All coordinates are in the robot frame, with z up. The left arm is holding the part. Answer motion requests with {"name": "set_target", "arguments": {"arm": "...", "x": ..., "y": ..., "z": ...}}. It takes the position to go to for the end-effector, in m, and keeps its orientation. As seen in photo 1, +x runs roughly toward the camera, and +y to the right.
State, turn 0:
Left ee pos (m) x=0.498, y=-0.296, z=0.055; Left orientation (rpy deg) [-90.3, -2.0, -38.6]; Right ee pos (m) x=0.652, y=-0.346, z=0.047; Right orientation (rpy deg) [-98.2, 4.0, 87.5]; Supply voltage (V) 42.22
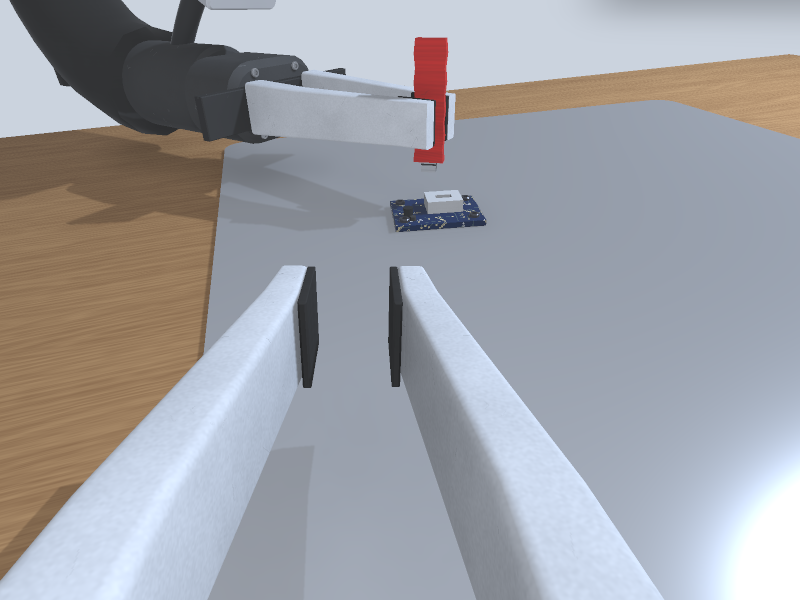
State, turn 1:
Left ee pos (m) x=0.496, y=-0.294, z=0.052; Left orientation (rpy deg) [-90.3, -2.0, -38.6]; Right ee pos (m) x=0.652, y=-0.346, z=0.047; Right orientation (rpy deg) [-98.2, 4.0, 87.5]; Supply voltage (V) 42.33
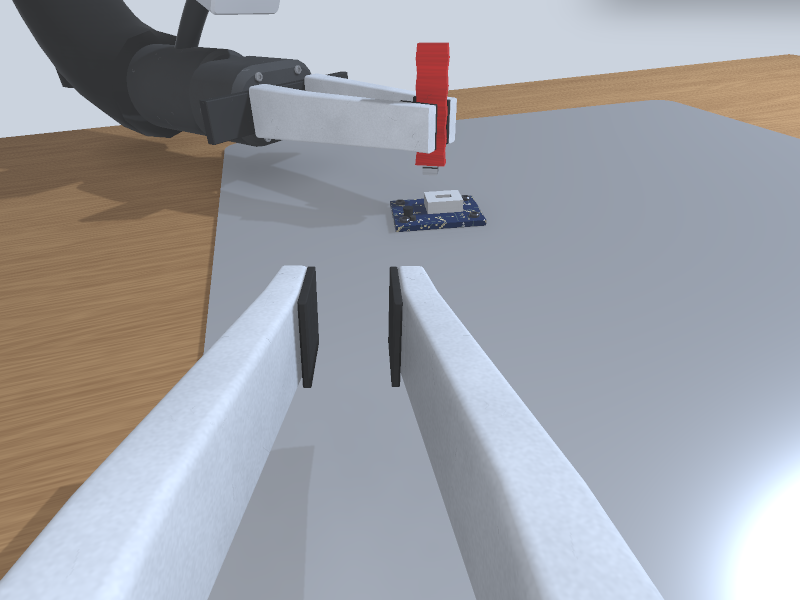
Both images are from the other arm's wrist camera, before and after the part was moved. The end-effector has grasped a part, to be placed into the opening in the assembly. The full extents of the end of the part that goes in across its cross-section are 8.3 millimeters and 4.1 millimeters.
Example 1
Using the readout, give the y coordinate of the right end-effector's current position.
-0.346 m
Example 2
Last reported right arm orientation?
[-98.2, 4.0, 87.5]
